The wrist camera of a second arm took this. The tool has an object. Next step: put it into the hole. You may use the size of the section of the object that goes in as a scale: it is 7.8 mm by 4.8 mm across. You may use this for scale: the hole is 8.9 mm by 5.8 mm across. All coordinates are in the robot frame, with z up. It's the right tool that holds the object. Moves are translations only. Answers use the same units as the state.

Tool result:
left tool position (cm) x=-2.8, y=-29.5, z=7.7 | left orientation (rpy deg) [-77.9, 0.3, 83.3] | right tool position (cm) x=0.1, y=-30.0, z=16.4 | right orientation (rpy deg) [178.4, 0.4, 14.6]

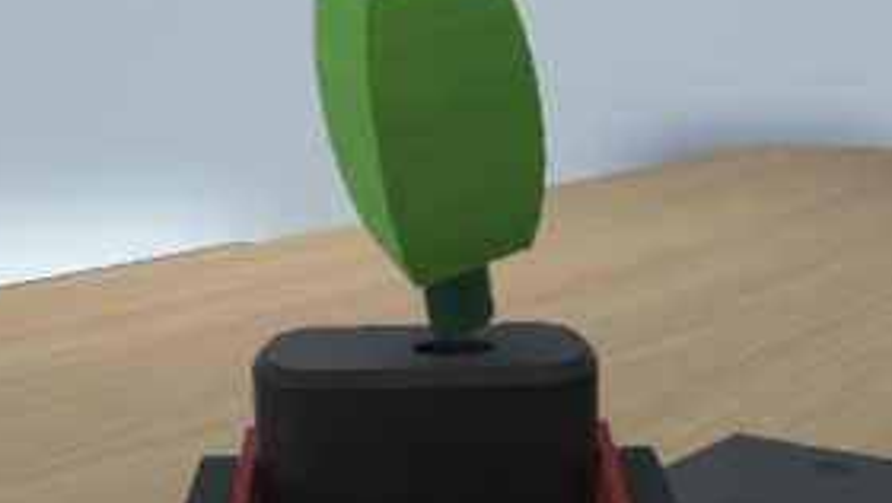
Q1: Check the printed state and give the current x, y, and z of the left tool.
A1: x=-2.8, y=-29.5, z=7.7
